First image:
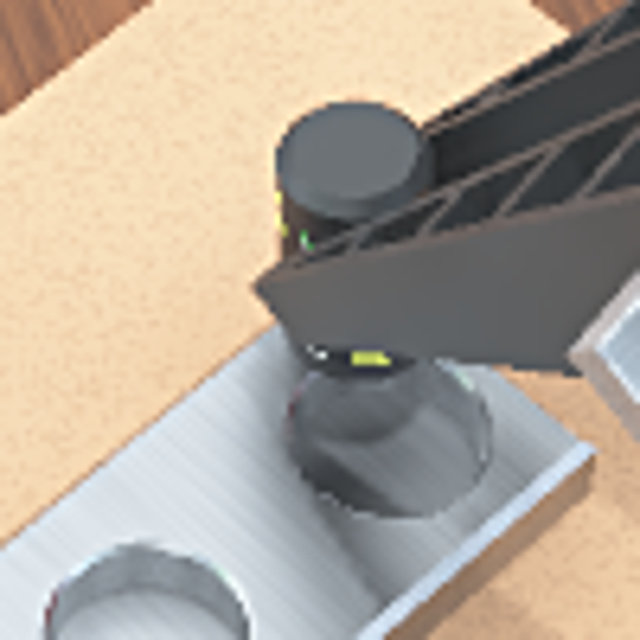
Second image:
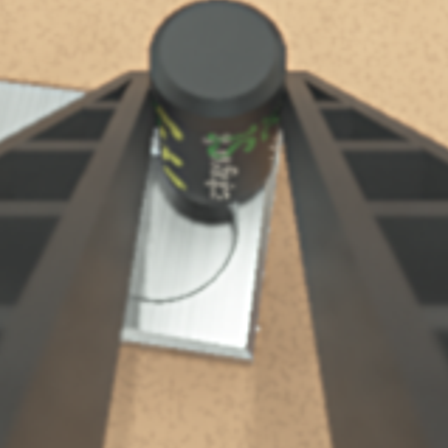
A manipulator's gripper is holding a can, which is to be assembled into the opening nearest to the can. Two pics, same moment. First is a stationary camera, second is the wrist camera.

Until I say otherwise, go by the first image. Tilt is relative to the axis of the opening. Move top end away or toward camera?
toward
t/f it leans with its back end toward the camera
false
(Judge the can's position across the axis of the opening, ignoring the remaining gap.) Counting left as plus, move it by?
-5 mm
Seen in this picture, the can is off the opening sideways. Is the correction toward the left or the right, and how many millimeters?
Toward the right, 5 mm
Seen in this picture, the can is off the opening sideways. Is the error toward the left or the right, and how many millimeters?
Toward the left, 5 mm
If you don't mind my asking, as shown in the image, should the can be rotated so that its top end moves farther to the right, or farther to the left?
Its top end should move 5° farther to the right.
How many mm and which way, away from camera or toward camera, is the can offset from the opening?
15 mm away from the camera.
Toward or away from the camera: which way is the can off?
Away from the camera
